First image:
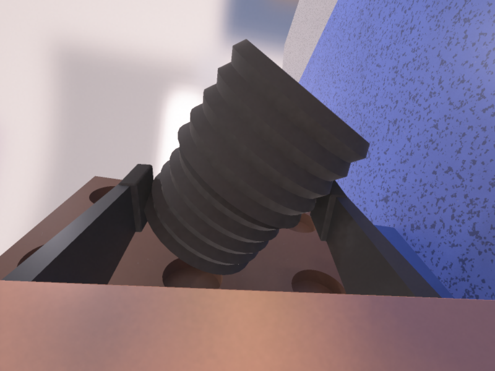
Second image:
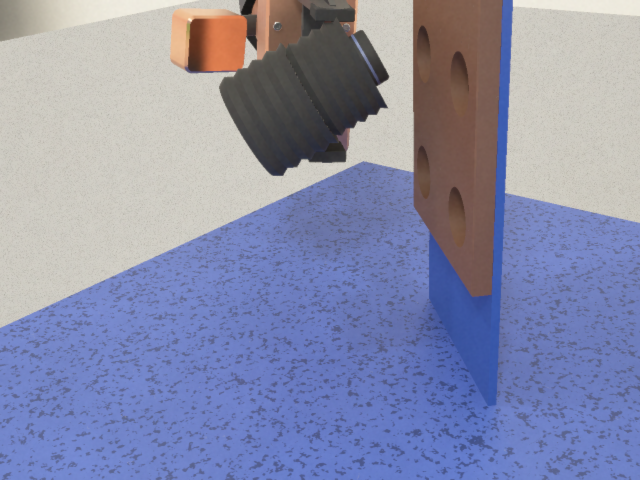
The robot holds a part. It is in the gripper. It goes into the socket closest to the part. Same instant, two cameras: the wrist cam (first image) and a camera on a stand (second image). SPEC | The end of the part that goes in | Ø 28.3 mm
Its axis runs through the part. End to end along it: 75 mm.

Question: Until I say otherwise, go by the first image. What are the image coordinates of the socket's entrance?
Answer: (193, 275)
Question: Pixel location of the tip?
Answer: (192, 233)
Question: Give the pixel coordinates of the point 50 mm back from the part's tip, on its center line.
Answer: (262, 148)
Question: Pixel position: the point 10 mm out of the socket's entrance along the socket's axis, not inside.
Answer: (194, 259)
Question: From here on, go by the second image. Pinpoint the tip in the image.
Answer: (376, 53)
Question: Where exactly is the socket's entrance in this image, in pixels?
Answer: (423, 54)
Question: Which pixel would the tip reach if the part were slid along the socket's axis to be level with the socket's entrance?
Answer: (423, 49)
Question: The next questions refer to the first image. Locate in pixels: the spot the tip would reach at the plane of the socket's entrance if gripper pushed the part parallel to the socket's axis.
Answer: (188, 274)
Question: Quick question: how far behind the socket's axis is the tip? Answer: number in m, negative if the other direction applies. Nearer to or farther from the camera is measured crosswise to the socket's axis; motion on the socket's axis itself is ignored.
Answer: 0.000
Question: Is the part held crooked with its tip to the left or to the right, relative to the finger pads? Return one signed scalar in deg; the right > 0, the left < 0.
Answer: -32.9
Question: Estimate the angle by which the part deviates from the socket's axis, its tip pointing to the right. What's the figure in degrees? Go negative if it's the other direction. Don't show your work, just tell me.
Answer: -27.0
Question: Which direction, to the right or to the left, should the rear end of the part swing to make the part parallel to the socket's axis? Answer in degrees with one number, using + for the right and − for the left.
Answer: -27.0
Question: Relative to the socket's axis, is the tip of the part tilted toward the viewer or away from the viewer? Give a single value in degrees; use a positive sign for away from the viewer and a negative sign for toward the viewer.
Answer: +5.2
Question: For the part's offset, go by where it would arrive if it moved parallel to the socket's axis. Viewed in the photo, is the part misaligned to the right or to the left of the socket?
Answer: Left
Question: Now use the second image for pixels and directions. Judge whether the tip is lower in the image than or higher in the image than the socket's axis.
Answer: higher
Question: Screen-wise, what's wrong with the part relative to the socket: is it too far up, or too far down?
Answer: It's too far up on the screen.
